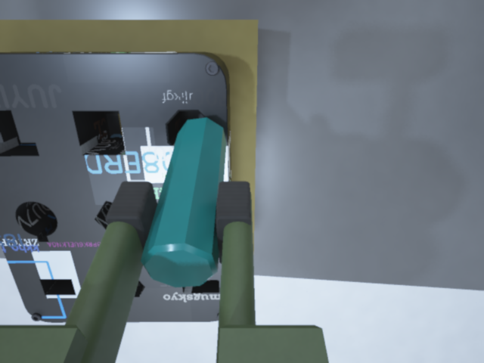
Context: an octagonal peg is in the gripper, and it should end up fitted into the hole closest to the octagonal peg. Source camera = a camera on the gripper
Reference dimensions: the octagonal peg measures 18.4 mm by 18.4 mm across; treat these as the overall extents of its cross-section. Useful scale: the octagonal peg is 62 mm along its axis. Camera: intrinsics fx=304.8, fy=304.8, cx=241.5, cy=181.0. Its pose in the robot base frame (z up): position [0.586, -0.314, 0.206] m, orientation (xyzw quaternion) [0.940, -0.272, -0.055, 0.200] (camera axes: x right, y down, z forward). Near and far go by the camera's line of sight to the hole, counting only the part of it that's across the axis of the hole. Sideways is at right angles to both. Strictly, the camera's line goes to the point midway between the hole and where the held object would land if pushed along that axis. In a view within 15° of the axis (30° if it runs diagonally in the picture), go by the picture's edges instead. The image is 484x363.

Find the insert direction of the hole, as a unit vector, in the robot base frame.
[0.00, 0.00, -1.00]

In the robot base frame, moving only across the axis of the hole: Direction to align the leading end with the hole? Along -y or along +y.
+y

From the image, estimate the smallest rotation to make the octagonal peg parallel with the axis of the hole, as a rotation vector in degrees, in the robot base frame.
[-14, 9, 0]

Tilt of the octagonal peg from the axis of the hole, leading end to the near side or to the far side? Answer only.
Near side

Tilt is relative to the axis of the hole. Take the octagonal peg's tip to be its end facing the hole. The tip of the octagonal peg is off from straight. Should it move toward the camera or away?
away
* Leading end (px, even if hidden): (202, 137)
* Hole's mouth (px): (189, 133)
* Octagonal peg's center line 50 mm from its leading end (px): (185, 232)
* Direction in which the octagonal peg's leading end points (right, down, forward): [0.00, -0.66, 0.75]
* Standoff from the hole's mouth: 4.1 mm
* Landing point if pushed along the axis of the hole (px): (203, 134)
